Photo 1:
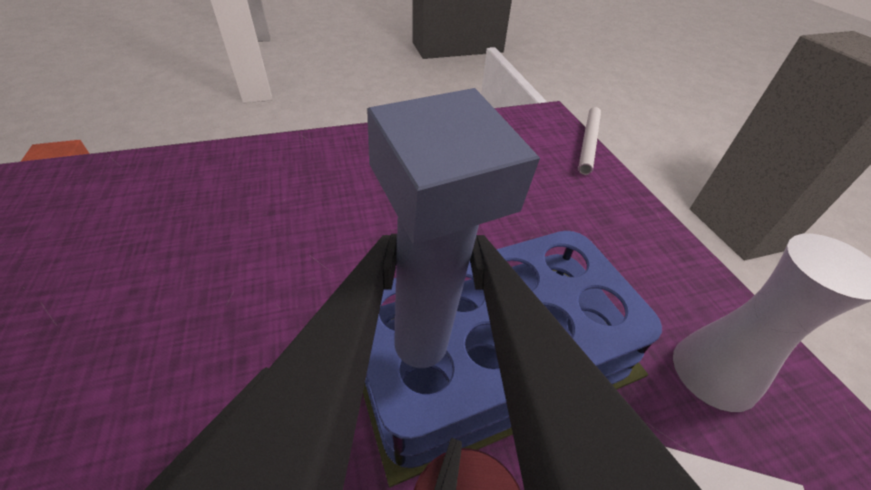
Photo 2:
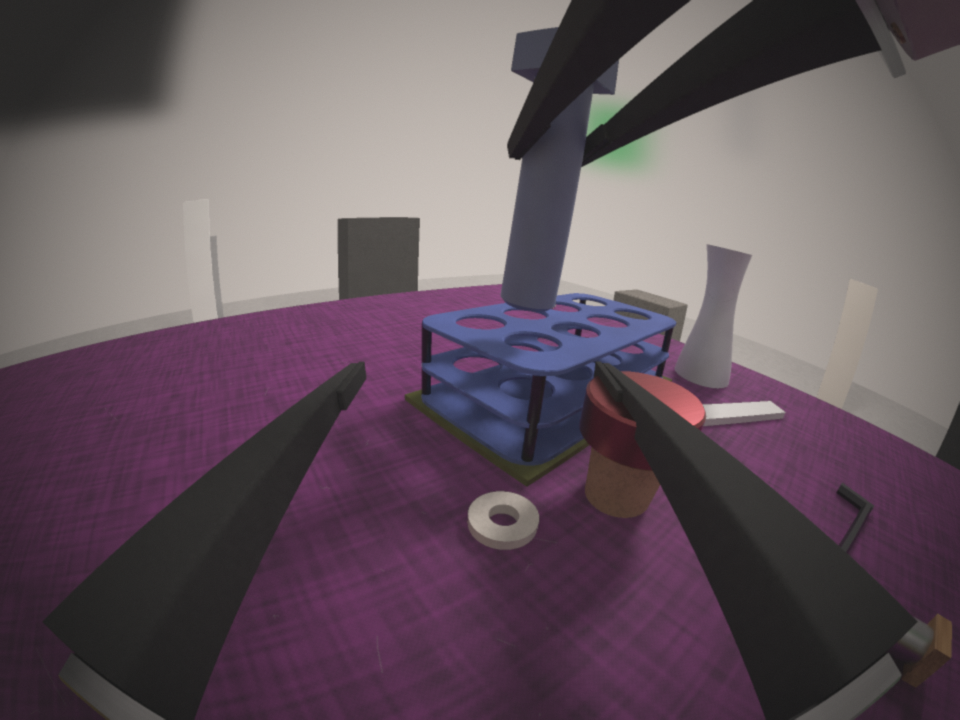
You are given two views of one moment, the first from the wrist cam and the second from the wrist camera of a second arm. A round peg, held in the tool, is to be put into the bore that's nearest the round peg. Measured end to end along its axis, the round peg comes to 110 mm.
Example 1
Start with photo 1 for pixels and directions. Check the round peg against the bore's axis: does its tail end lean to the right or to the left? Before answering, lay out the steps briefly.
Tip at [420, 343]
50 mm back along its center line: [429, 279]
If it were straight, that would be at [422, 269]
The difference has a component of 7.5 px to the right
At about 2.95 px/mm, that's 7.5 / 2.95 = 2.5 mm
Its tail end leans asin(2.5 / 50) = 3° that way, so its tip points to the left
So: Right
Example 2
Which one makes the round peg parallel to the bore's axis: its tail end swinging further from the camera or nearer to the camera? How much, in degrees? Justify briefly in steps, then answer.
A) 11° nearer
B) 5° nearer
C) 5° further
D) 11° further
Tip at [420, 343]
50 mm back along its center line: [429, 279]
If it were straight, that would be at [422, 269]
The difference has a component of 9.2 px nearer to the camera
At about 2.31 px/mm, that's 9.2 / 2.31 = 4.0 mm
Its tail end leans asin(4.0 / 50) = 5° that way, so its tip points further from the camera
So: C
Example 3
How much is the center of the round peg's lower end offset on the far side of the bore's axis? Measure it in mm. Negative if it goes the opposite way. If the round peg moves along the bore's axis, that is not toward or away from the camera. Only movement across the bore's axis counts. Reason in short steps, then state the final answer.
Photo 1: tip at [420, 343], bore at [426, 367]
Photo 2: tip at [526, 304], bore at [532, 340]
Let g be the gap along the axis, d the offset away from photo 1's camera, and s the offset to the right in photo 1
s ≈ -2.7 mm
In photo 1 it looks 9.4 mm out along the axis: 0.45 g + 0.89 d + 0.01 s = 9.4
In photo 2 it looks 14.6 mm out along the axis: 0.95 g + 0.28 d + 0.15 s = 14.6
Solving: g = 14.9 mm, d = 3.1 mm
So: 3.1
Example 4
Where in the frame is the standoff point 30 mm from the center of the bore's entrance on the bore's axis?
[427, 331]
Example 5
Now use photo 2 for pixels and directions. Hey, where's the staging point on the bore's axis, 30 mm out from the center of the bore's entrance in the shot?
[540, 269]
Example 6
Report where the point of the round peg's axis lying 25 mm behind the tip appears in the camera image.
[537, 244]
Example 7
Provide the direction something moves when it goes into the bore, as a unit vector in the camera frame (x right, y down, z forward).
[-0.06, 0.92, 0.38]
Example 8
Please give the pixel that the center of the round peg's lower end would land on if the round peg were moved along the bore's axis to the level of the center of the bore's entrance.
[523, 338]
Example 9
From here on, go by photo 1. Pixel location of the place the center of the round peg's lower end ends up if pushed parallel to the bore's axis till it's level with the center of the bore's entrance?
[420, 360]
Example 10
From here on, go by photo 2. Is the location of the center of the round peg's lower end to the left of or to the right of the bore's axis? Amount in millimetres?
3.9 mm left
